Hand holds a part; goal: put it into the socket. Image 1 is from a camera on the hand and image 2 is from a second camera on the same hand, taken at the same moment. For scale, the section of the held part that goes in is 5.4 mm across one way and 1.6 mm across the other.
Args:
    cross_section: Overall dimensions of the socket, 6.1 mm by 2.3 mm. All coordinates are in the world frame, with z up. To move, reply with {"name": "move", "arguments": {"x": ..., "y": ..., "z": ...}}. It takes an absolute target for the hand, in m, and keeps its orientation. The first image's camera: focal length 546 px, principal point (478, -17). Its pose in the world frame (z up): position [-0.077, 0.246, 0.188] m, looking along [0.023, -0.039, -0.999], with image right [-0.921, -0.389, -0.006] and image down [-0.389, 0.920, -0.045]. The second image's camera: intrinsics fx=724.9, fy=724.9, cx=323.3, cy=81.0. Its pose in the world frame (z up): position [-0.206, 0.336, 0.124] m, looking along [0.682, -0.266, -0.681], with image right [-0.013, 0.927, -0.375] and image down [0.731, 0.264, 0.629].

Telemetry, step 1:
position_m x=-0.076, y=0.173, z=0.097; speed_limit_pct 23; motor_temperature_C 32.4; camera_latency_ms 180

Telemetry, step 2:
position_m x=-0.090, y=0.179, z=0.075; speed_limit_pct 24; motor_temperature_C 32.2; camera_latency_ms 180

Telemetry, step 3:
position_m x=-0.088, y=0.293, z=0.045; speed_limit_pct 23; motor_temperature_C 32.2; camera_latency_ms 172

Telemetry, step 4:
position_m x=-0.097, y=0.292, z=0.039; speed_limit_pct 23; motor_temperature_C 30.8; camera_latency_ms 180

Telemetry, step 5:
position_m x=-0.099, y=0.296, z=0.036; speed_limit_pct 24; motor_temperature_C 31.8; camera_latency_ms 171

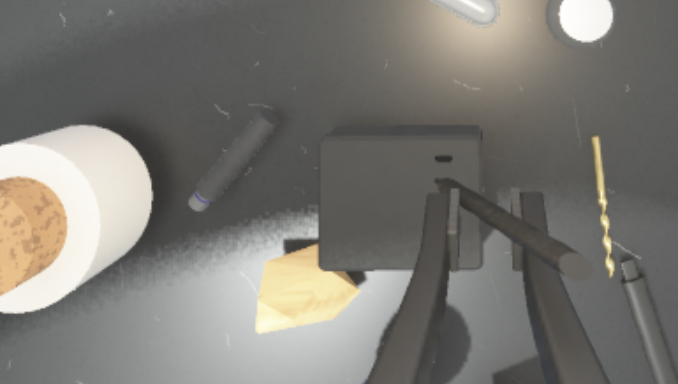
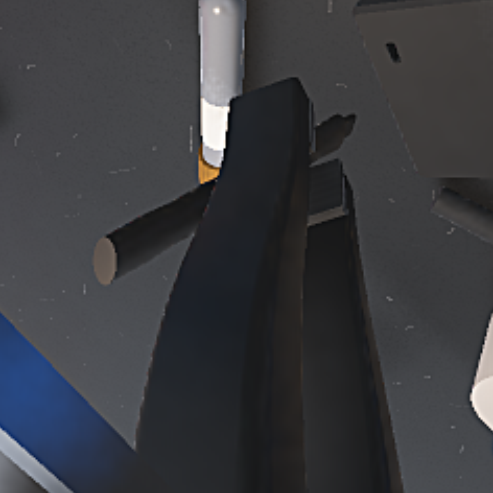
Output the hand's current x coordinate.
-0.099
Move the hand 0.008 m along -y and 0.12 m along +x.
{"name": "move", "arguments": {"x": 0.021, "y": 0.288, "z": 0.036}}
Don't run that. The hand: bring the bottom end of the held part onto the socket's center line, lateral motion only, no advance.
{"name": "move", "arguments": {"x": -0.098, "y": 0.297, "z": 0.036}}
